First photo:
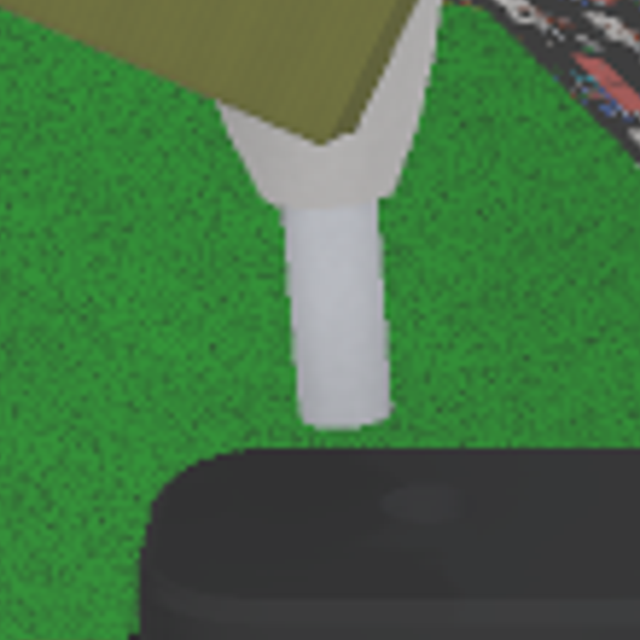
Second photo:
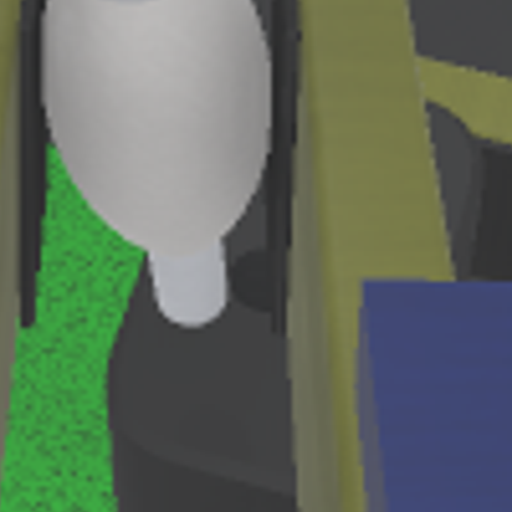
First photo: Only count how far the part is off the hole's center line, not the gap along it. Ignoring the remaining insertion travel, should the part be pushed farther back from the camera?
No.

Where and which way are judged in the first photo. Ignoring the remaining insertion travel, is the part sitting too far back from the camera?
Yes.

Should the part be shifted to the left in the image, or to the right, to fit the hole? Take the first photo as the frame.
It should be shifted to the right.

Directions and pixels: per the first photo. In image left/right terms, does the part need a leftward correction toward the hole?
No

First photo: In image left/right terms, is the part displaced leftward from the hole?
Yes

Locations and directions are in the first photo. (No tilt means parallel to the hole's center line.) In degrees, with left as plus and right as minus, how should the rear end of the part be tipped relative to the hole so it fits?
-3°

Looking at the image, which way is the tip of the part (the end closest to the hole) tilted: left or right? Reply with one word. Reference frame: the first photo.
right

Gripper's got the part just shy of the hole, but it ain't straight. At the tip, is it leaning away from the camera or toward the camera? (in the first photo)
Toward

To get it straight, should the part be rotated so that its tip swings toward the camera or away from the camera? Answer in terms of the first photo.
Away from the camera
